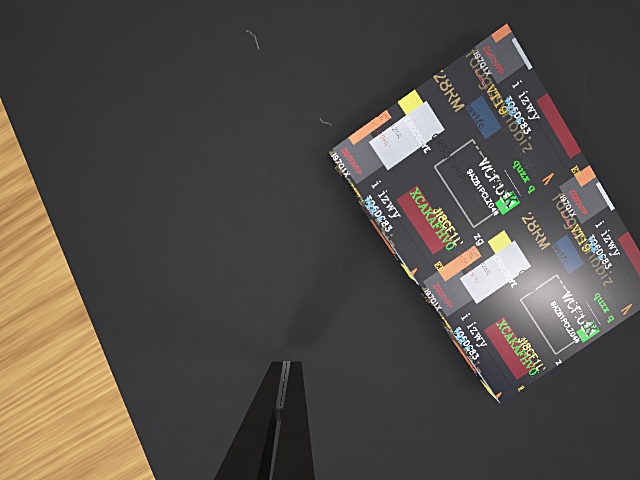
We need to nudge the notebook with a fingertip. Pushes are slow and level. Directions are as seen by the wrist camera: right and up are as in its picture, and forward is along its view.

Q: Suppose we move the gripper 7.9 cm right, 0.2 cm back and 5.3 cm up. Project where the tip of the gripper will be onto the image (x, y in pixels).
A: [465, 247]

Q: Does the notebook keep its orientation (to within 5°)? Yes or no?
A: Yes

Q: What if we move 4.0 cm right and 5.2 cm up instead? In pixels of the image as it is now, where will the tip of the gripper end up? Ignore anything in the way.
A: [376, 249]

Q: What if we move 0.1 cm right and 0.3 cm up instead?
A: [290, 360]

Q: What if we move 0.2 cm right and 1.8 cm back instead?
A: [287, 384]
